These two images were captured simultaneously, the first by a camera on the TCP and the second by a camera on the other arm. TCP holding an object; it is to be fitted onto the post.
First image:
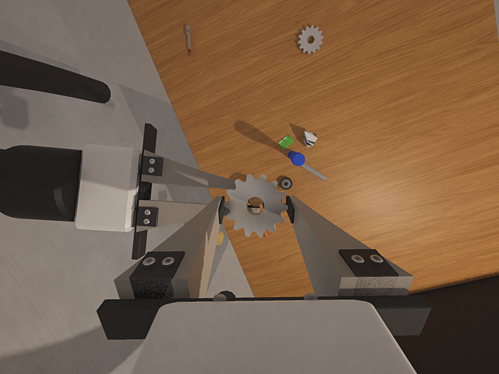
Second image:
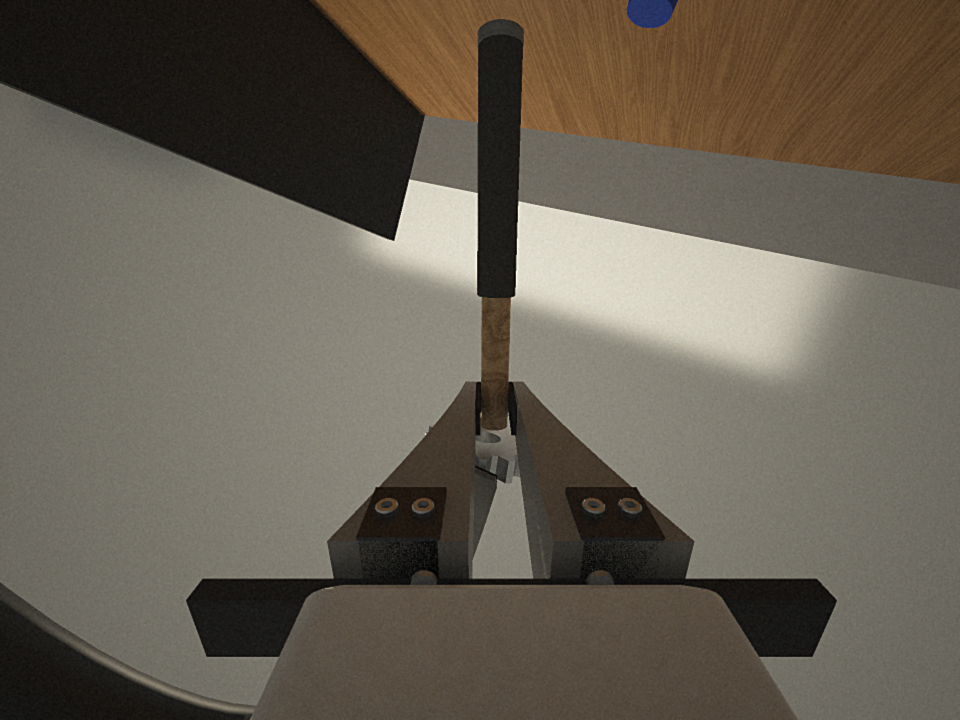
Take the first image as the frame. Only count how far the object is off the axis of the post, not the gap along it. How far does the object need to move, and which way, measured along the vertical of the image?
4.5 mm toward the top

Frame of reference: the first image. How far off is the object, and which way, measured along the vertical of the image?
4.5 mm toward the bottom

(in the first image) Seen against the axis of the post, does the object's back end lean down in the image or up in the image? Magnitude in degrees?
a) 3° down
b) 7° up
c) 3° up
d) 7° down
d

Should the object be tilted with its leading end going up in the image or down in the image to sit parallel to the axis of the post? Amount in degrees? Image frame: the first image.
7° down

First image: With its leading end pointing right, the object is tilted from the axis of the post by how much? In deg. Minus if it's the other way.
8
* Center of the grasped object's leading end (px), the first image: [256, 204]
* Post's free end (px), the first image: [255, 199]
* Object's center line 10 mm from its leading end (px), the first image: [255, 206]
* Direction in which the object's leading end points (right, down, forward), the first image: [0.12, -0.09, 0.99]
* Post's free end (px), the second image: [493, 424]
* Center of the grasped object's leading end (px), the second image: [484, 437]
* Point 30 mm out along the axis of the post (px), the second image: [493, 480]
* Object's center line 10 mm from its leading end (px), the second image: [481, 456]
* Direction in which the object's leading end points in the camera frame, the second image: [0.14, -0.98, -0.16]
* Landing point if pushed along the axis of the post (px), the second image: [484, 424]
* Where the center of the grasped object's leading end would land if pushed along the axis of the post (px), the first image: [255, 204]

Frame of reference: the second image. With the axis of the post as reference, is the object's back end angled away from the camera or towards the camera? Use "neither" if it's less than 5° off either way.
Towards

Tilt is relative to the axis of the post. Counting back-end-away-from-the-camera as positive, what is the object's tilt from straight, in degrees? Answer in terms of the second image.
-7 degrees

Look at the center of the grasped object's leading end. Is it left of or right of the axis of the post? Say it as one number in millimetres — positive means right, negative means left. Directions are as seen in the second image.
-4.5
